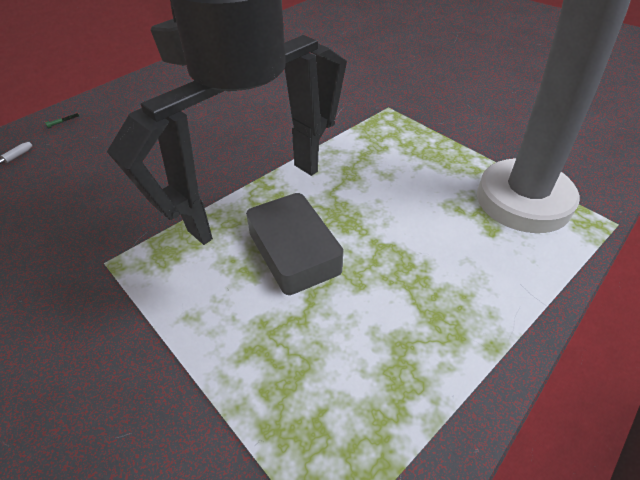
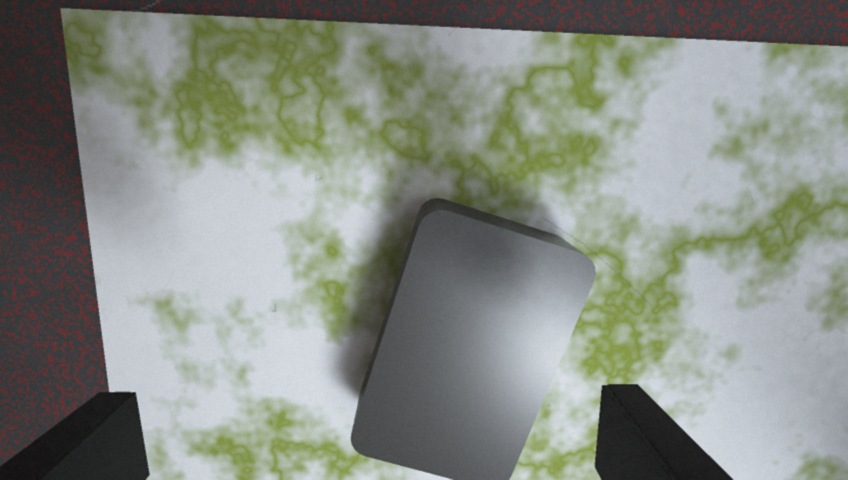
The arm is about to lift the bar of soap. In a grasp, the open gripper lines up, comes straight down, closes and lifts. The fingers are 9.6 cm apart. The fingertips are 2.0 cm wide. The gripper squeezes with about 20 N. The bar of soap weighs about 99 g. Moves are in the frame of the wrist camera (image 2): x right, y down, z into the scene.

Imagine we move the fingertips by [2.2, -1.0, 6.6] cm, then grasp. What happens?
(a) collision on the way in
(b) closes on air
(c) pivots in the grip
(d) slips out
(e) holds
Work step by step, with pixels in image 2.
Open fingertips: [320, 327] and [590, 324]
Their height above the table: 0.6 cm
Way in: clear.
The fingers overlap it by 1.9 cm from their tips.
Width at the pads: 6.3 cm
Once gripped, the pads press on it about 15° from head-on.
Weight: about 99 g
Center of mass: [464, 342], 0.3 cm horizontally from the middle of where it's gripped
The pads can hold that.
Answer: e

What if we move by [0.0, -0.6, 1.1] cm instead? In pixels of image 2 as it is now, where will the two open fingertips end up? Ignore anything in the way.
[173, 390] and [579, 383]
